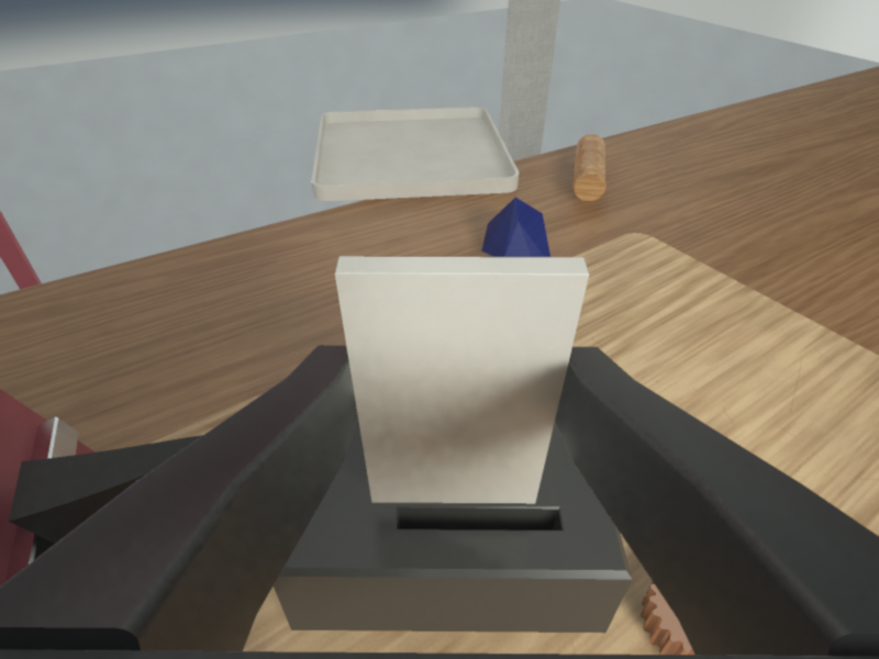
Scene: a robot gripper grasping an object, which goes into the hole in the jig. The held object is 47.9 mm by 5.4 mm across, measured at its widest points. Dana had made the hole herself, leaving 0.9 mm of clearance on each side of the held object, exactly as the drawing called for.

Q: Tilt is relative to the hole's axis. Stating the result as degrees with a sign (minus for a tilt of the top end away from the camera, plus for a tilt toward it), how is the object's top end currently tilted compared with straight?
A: +3°
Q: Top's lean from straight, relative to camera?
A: 3° toward the camera.
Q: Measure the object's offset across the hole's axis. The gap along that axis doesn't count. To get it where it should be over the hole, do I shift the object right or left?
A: right
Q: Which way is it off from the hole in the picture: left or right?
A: Left
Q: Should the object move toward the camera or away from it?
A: toward
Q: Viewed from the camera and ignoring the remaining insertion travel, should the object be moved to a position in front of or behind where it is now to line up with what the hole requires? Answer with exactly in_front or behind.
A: in_front
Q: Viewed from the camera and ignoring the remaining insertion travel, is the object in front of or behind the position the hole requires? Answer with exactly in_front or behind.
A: behind
